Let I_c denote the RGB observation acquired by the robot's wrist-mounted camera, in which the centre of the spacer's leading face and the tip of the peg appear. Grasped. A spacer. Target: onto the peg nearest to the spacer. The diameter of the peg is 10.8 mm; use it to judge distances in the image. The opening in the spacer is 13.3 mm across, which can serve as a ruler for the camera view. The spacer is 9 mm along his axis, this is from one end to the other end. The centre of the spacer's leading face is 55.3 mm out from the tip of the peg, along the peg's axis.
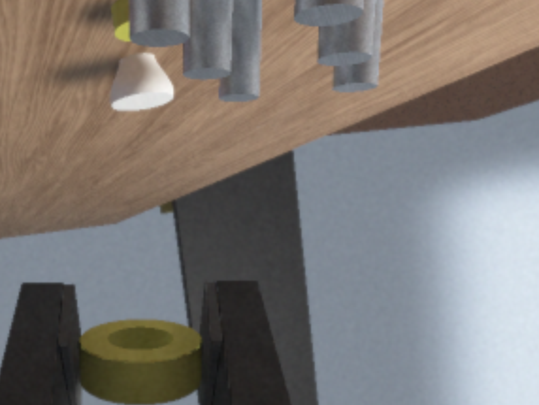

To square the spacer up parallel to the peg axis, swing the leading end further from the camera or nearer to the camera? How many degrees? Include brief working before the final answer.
If it were straight, the spacer would be seen about 101° from end-on
It's seen about 110° from end-on
Its tail end leans 110 - 101 = 9° further from the camera, so its leading end points nearer to the camera
Final answer: further, 9°
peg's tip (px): (159, 38)
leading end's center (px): (140, 337)
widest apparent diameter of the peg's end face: 59 px
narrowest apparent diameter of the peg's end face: 18 px
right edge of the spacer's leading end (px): (202, 337)
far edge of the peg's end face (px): (158, 47)
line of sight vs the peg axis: 75°
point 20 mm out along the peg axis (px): (159, 154)
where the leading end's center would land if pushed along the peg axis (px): (136, 38)
